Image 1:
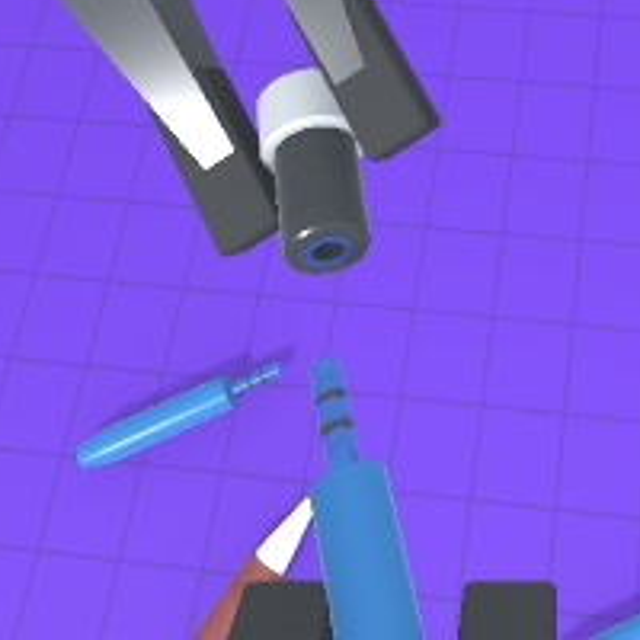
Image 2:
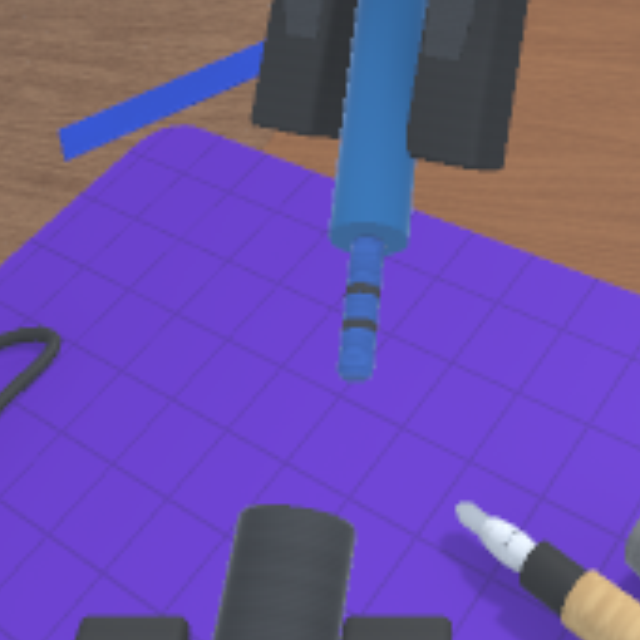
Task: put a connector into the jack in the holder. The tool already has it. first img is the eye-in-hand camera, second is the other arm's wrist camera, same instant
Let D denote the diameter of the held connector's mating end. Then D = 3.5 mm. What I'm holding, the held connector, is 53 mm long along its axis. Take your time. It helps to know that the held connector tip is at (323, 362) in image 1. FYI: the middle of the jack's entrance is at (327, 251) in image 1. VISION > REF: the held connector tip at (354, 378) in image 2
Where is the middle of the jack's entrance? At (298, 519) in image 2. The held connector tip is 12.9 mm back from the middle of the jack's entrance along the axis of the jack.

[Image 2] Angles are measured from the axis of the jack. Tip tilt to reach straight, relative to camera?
2.1° away from the camera.
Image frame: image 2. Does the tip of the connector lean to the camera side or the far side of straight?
It leans to the camera side, by 2.1°.
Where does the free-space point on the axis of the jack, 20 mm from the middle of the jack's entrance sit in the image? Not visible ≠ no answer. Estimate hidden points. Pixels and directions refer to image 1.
(348, 410)
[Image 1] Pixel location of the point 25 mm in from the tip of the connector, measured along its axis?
(370, 591)
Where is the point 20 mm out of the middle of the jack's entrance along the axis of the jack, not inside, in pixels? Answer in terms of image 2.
(339, 299)
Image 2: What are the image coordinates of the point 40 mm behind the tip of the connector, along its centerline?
(390, 25)
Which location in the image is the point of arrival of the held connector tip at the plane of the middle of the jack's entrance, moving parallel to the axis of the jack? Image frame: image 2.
(329, 524)
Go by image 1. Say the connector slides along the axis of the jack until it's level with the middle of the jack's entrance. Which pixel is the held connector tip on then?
(312, 263)
